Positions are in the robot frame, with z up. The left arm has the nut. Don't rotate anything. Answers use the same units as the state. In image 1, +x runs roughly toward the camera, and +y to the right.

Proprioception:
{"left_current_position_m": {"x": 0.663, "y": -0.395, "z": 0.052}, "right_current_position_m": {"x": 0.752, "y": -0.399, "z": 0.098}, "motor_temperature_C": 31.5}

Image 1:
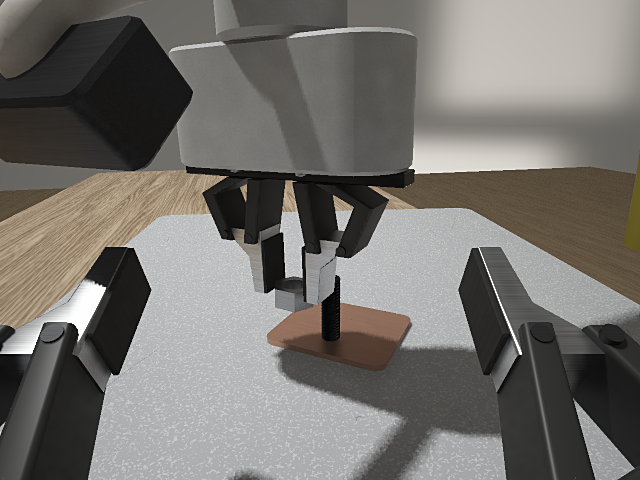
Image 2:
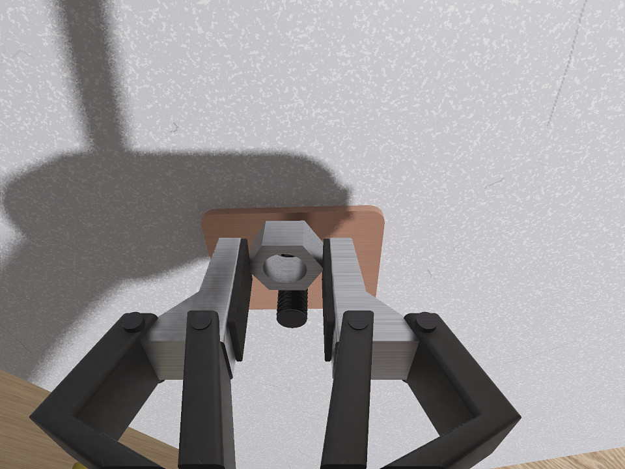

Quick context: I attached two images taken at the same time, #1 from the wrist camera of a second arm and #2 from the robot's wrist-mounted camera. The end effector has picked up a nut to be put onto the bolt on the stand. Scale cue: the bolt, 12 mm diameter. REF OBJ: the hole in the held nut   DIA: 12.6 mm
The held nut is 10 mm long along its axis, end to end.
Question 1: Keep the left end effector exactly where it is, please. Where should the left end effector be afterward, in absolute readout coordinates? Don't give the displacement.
{"x": 0.663, "y": -0.395, "z": 0.052}
